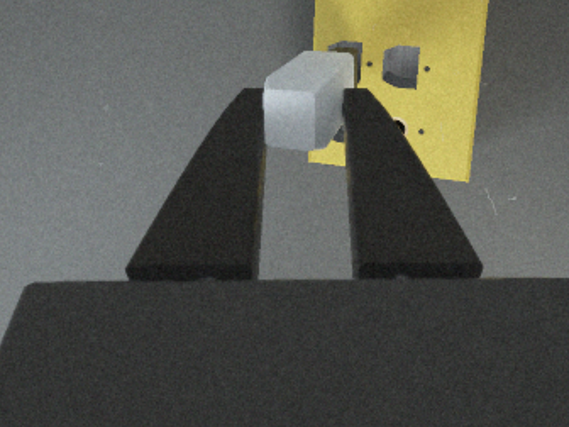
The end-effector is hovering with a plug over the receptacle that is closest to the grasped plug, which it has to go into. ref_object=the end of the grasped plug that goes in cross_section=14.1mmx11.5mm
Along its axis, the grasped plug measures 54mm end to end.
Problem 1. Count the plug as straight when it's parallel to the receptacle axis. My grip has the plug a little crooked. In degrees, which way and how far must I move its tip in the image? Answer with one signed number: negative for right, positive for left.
2.6°
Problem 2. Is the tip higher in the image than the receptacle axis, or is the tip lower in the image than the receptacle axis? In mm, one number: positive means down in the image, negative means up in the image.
1
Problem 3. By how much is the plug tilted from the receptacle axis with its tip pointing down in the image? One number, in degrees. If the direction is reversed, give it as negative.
-2.9
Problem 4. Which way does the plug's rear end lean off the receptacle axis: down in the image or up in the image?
down
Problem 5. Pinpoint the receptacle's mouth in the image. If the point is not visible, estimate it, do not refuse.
[344, 61]
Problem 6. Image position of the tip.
[340, 67]
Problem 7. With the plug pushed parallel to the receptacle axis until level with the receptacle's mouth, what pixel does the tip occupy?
[344, 64]
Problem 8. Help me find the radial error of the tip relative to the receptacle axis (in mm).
1 mm
